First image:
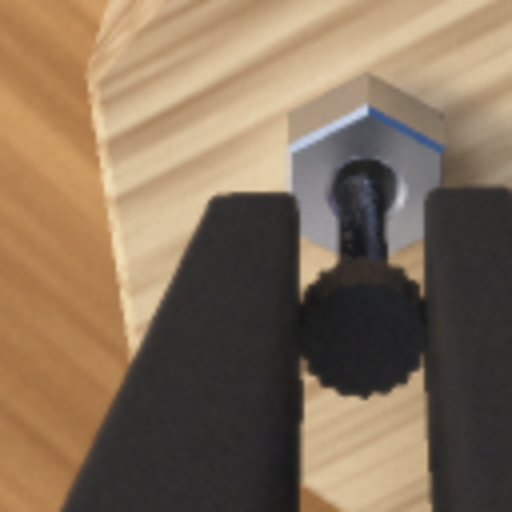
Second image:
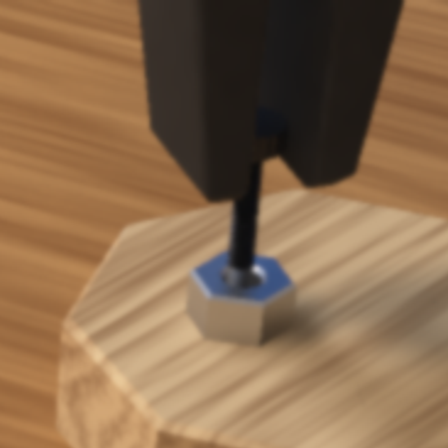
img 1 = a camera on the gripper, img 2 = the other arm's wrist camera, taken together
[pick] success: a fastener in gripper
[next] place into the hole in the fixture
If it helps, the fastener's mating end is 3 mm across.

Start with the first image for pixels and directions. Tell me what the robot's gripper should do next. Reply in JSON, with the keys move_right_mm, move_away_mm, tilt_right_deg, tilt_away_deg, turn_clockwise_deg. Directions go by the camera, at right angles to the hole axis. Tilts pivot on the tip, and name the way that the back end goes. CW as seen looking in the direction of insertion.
{"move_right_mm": 0.2, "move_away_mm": 0.4, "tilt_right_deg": 0, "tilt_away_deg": 0, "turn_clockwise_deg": 0}
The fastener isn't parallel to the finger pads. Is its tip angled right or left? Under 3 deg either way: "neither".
neither
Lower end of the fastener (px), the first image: (361, 194)
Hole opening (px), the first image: (365, 191)
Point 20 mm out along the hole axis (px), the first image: (368, 366)
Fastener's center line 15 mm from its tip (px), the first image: (363, 322)
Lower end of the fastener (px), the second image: (240, 264)
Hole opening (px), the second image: (243, 275)
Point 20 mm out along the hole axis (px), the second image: (259, 105)
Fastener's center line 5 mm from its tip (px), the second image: (244, 223)
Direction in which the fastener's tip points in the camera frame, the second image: [-0.04, 0.78, 0.63]
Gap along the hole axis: 1.2 mm
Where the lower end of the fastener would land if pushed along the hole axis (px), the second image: (239, 274)
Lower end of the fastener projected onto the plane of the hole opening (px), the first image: (361, 186)
